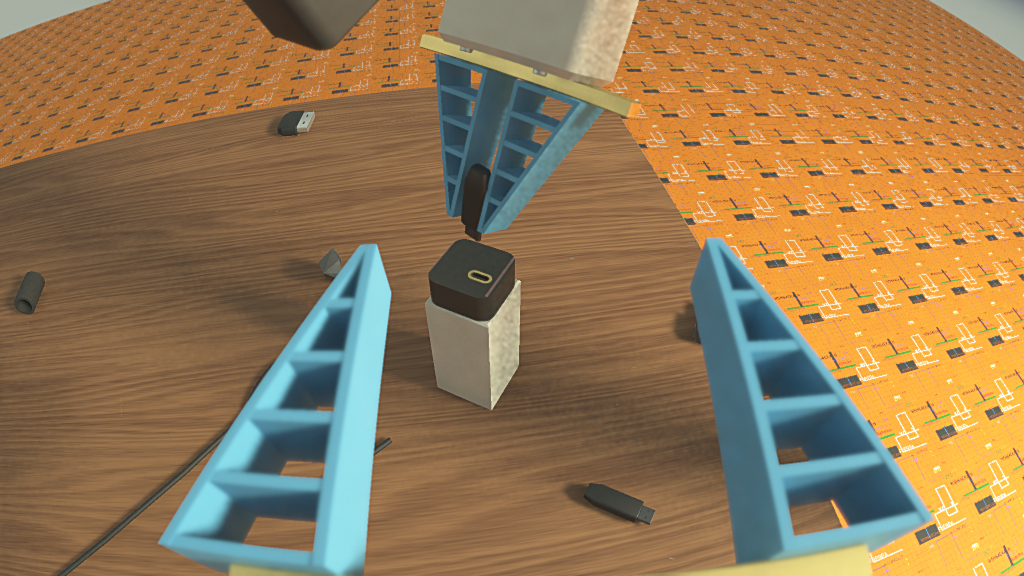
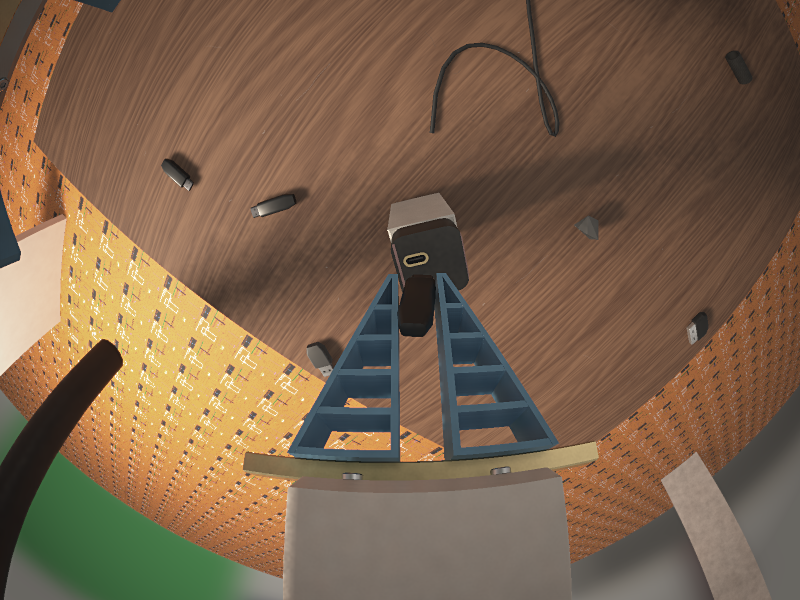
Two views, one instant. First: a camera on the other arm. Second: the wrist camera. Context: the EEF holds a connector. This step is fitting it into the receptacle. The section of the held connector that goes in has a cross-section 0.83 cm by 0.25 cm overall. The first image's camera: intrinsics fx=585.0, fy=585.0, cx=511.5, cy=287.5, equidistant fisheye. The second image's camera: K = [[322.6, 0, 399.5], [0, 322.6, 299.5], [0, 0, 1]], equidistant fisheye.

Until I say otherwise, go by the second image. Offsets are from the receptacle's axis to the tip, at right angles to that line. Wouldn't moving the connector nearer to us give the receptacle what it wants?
No
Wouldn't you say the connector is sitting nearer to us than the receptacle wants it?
Yes
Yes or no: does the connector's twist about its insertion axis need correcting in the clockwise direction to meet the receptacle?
No
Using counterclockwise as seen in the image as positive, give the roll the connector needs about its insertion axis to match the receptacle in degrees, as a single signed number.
13
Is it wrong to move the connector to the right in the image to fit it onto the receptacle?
Yes
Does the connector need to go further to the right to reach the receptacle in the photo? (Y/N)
N
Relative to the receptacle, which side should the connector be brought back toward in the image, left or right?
Left
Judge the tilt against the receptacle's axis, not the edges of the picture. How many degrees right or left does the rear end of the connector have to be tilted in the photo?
8° right.
